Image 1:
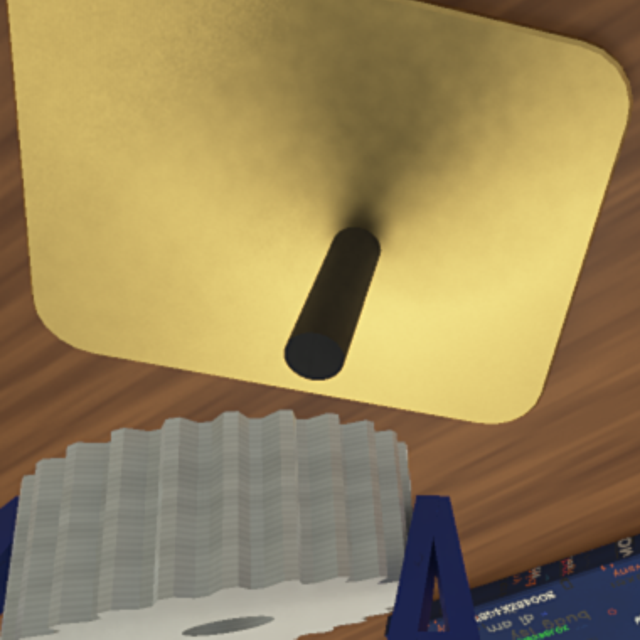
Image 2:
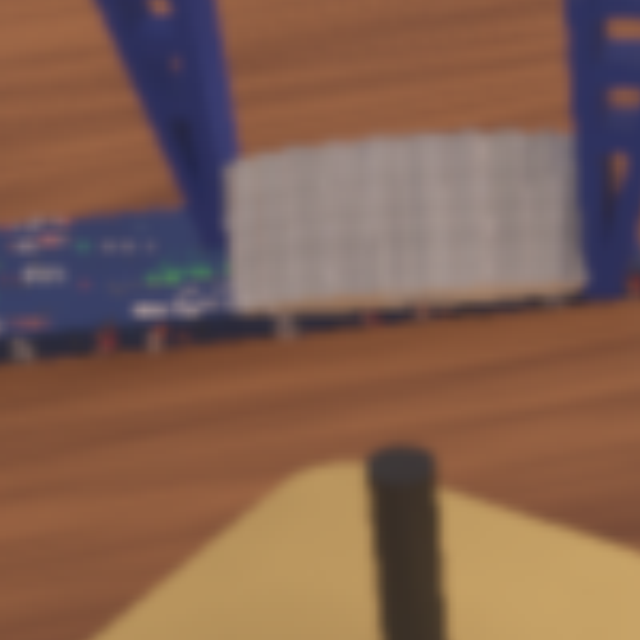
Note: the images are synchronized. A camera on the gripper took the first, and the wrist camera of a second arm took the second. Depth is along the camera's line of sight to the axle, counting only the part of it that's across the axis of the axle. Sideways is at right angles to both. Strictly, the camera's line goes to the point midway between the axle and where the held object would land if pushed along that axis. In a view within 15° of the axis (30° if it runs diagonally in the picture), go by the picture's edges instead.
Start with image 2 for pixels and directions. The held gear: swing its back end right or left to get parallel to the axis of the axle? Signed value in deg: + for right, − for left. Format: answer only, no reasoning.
0
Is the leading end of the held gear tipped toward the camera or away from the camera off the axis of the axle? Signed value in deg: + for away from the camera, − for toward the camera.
-31
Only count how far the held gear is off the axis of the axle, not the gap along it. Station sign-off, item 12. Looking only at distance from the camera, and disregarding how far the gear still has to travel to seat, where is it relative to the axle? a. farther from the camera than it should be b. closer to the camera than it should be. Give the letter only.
b
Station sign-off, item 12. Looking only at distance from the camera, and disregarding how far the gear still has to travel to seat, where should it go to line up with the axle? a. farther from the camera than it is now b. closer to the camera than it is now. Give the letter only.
a
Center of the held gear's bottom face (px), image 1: (229, 477)
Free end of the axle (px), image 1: (314, 357)
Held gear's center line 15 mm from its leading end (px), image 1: (229, 598)
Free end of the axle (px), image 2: (400, 463)
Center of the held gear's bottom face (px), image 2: (415, 298)
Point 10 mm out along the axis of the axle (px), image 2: (395, 400)
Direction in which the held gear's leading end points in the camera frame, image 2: [0.06, 0.99, -0.11]
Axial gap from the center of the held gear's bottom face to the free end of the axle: 27 mm
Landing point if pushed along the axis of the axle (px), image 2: (428, 474)
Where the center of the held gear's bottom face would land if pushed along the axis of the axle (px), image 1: (285, 350)
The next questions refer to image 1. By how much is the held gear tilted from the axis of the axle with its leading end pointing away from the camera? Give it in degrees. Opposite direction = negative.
-22
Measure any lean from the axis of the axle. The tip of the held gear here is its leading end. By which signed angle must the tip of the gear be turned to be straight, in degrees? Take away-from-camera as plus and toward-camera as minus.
+22°
